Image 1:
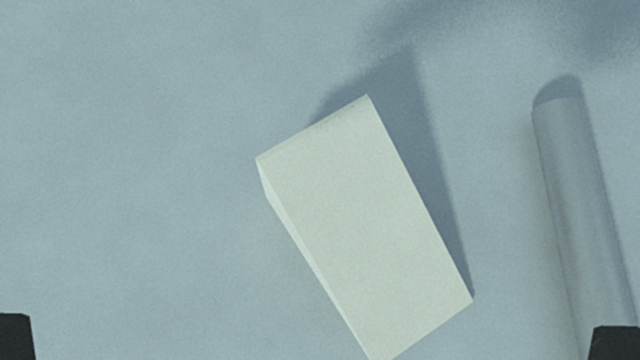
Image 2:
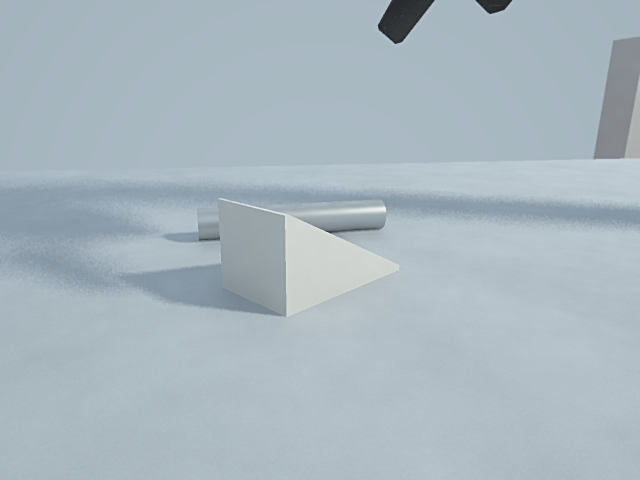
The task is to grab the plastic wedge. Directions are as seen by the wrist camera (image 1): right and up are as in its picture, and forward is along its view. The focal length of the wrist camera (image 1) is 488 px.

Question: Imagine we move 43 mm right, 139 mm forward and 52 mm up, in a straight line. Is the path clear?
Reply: No

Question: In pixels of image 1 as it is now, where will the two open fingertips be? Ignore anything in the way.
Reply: [316, 122] and [512, 126]

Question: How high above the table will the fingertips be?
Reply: 9 mm

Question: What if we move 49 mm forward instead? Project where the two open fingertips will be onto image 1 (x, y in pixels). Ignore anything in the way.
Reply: [145, 283] and [483, 290]

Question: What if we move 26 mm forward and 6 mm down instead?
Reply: [107, 333] and [519, 342]

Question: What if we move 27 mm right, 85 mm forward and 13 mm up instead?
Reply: [266, 220] and [528, 226]
